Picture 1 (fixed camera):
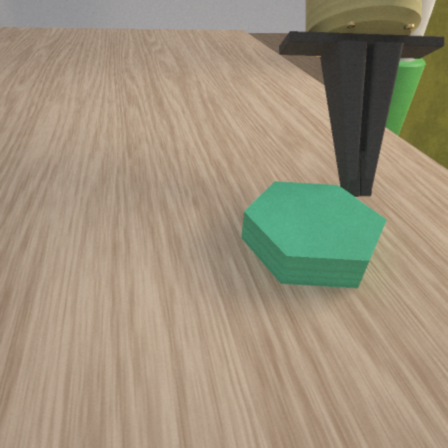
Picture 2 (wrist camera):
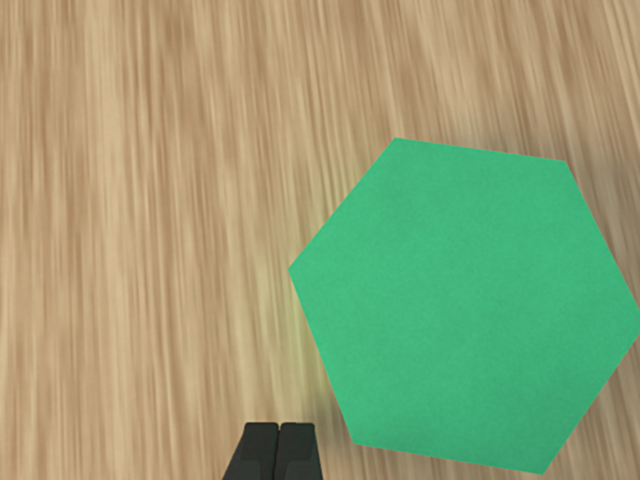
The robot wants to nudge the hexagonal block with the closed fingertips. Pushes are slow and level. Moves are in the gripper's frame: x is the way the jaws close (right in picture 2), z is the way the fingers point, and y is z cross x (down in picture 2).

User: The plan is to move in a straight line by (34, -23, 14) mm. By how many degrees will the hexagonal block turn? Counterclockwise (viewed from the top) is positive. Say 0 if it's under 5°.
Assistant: 0
